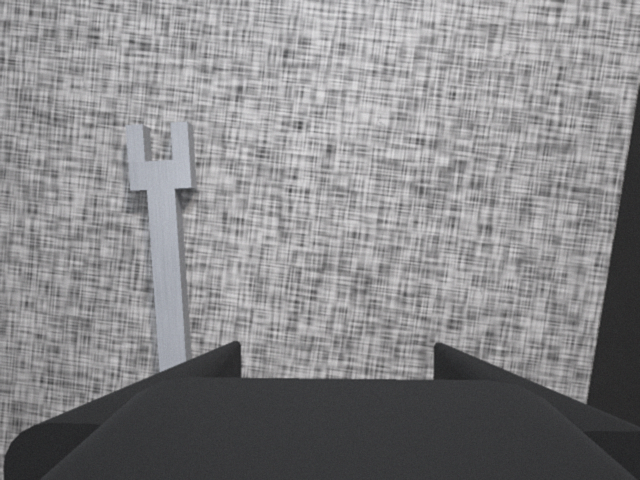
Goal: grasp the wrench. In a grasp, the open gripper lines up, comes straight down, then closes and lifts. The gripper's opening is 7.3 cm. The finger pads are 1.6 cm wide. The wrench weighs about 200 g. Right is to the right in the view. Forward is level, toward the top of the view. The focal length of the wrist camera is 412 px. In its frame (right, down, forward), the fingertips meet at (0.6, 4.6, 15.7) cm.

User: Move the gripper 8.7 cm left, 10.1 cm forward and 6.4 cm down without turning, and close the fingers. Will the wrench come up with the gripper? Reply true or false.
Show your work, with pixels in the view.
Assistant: Open fingertips: (104, 130) and (239, 128)
Their height above the table: 0.3 cm
Way in: clear.
The fingers overlap it by 0.6 cm from their tips.
Width at the pads: 3.1 cm
Once gripped, the pads press on it head-on.
Weight: about 200 g
Center of mass: (170, 276), 7.6 cm horizontally from the middle of where it's gripped
The pads can hold that.
Answer: true
